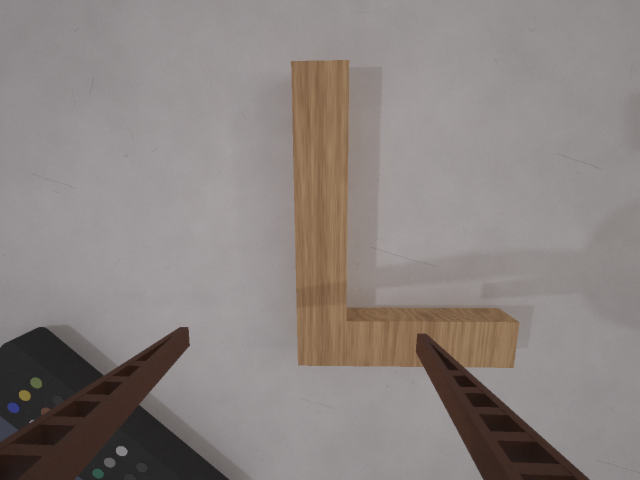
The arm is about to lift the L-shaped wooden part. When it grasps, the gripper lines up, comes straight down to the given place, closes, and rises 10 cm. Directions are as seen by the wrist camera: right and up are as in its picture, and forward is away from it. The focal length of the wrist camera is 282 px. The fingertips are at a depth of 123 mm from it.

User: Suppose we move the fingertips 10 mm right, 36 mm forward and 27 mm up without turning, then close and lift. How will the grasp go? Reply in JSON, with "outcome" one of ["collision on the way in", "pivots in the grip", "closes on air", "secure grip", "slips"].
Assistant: {"outcome": "secure grip"}
